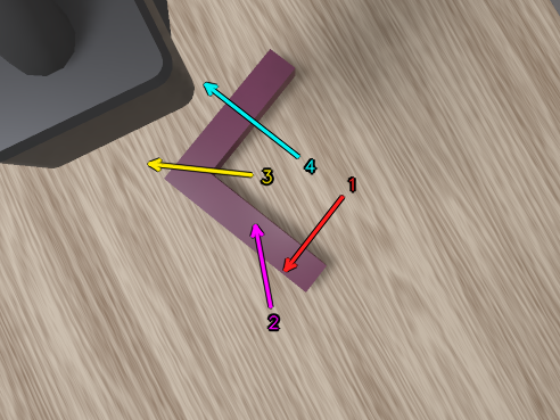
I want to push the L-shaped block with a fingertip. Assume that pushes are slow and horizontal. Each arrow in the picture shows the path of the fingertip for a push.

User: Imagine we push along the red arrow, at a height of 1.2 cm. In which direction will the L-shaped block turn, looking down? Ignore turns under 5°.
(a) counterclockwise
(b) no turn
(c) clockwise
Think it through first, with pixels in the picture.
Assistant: The push goes from (342, 197) to (285, 269).
In the picture, it goes mostly down.
The center of mass is at (244, 174).
The push's line passes right of the center of mass.
Pushing down, right of the center of mass, turns it clockwise.
Answer: c
